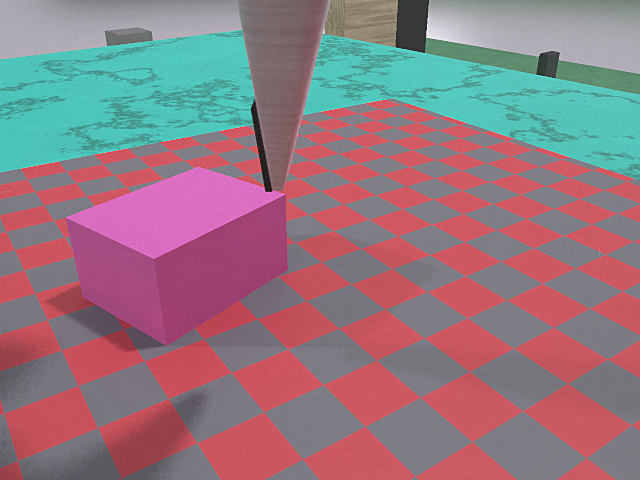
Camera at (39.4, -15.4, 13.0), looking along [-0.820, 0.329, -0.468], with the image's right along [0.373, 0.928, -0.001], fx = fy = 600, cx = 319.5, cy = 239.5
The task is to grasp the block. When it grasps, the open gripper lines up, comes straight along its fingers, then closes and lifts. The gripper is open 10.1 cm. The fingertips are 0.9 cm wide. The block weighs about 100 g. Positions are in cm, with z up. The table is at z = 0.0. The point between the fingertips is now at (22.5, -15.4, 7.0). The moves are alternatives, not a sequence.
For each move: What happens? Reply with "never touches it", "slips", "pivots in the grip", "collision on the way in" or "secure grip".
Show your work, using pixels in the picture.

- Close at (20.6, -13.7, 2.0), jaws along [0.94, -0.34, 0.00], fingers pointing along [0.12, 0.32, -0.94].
Open fingertips: (186, 215) and (128, 372)
Their height above the table: 2.0 cm
Way in: a finger hits the block at (160, 182).
Answer: collision on the way in

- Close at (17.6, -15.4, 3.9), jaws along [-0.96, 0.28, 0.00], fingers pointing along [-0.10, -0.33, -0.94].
Open fingertips: (125, 154) and (59, 271)
Their height above the table: 3.9 cm
Way in: clear.
Between the pads: nothing. They close 0.3 cm short of it.
Answer: never touches it
